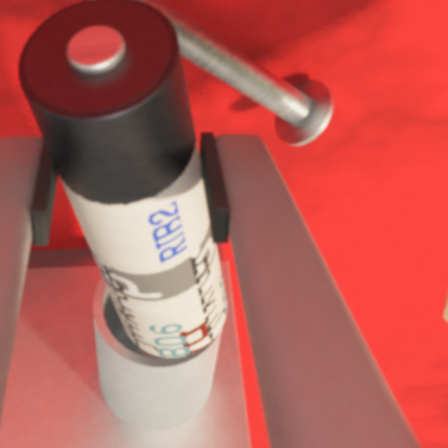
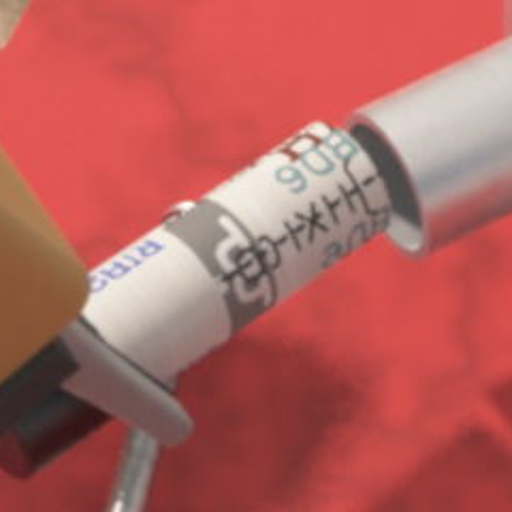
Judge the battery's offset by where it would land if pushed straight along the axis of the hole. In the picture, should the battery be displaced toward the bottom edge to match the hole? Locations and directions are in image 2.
Yes
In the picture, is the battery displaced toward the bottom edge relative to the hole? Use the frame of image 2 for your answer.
No
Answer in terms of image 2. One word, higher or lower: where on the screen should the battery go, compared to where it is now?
lower
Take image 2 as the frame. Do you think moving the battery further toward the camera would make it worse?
Yes
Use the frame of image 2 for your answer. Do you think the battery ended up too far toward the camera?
Yes
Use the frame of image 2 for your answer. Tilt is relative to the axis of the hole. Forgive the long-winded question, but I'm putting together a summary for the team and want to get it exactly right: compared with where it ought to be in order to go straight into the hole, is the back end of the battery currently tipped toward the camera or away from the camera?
Toward
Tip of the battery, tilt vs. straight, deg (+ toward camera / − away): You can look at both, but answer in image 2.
-6°
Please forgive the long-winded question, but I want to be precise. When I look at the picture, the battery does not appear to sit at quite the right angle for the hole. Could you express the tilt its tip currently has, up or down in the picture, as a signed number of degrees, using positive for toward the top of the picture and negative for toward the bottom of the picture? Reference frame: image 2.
+8°
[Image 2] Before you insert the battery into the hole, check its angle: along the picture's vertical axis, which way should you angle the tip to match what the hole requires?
Down
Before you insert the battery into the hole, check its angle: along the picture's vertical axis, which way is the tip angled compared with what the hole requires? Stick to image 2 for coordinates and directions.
Up
